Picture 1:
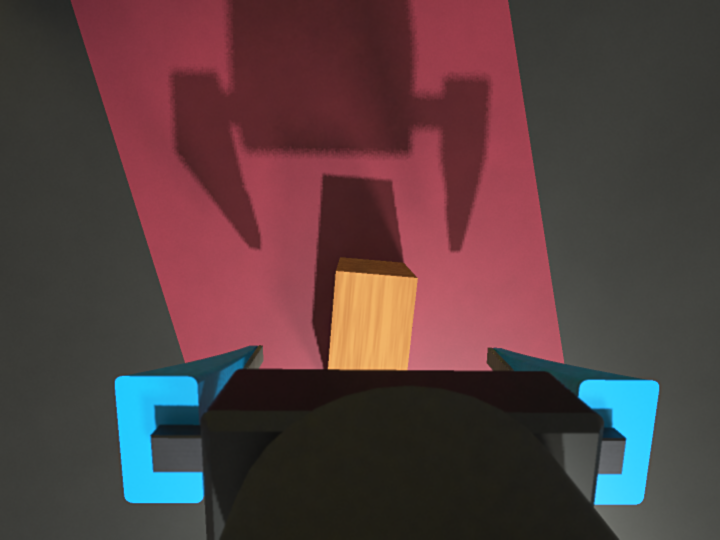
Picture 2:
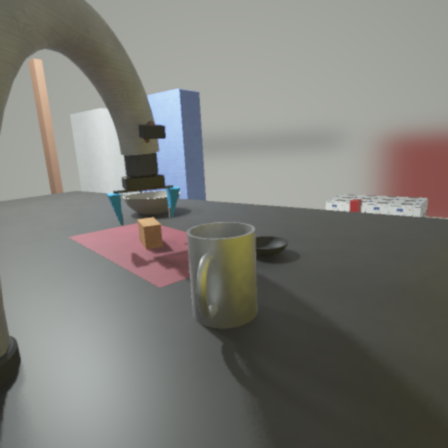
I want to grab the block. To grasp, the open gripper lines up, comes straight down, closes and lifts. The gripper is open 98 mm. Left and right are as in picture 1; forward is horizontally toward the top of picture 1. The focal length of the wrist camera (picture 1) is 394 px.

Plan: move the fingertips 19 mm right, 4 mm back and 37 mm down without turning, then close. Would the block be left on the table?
No

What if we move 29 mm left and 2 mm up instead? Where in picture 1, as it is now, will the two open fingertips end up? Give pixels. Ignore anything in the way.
(194, 355) and (421, 357)

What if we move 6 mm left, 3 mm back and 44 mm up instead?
(213, 410) and (511, 412)
